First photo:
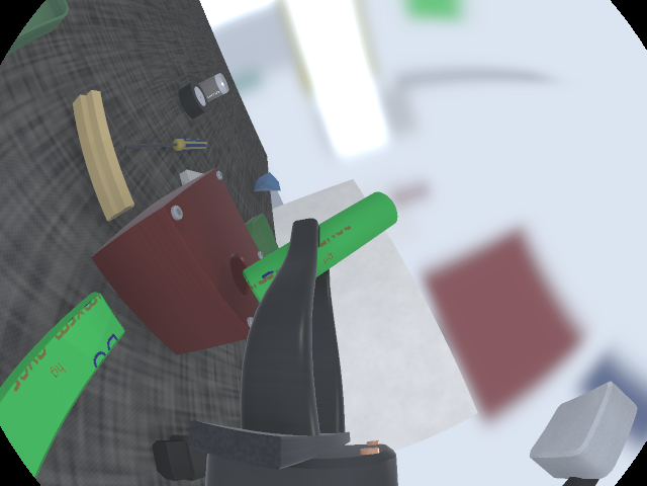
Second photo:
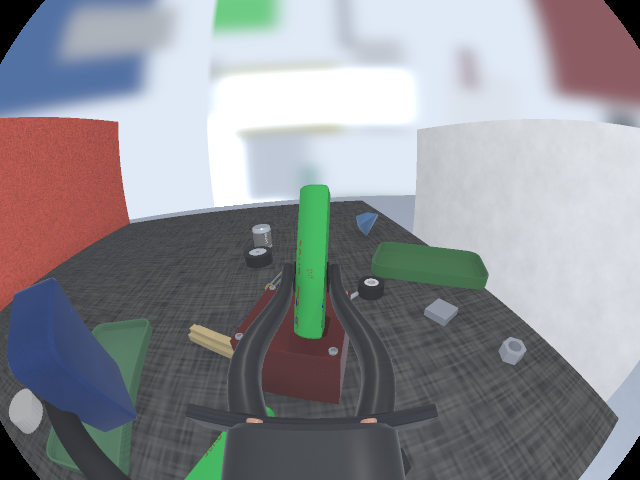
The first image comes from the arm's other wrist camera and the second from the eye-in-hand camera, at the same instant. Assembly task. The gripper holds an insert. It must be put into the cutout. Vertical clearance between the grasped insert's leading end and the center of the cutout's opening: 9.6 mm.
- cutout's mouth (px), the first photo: (242, 274)
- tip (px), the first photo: (253, 291)
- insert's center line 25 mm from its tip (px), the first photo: (294, 265)
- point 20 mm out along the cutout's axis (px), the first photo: (272, 263)
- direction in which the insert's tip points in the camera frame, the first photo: [-0.80, 0.51, -0.33]
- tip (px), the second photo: (312, 332)
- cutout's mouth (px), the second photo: (318, 324)
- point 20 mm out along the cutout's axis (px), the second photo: (317, 302)
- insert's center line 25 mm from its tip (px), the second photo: (314, 295)
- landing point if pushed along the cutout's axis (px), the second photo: (313, 342)
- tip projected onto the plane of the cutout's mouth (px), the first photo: (237, 296)

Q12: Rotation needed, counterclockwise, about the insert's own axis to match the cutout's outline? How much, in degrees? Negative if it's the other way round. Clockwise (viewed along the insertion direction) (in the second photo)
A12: -5

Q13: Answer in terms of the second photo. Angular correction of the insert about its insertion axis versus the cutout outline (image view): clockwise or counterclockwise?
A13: clockwise

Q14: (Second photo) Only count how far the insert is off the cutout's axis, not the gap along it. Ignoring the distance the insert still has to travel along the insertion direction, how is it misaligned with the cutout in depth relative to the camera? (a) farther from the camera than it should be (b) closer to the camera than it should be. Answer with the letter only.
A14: b

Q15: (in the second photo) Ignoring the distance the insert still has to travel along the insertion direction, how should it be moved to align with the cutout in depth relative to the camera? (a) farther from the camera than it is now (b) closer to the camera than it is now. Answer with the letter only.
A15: a

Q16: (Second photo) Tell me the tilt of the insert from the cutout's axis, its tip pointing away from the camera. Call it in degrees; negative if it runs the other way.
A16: -23

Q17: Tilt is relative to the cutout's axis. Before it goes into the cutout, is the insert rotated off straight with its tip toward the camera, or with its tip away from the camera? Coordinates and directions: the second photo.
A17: It's rotated with its tip toward the camera.

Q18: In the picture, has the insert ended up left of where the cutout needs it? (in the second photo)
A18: Yes

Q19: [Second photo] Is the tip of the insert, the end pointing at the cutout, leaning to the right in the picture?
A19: No

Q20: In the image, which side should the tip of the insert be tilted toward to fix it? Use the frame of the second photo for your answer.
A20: Right

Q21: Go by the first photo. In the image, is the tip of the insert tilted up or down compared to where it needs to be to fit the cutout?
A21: down

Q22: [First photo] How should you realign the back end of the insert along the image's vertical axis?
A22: Tilt it down

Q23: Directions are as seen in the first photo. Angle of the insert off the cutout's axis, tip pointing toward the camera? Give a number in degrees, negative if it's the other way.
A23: 20
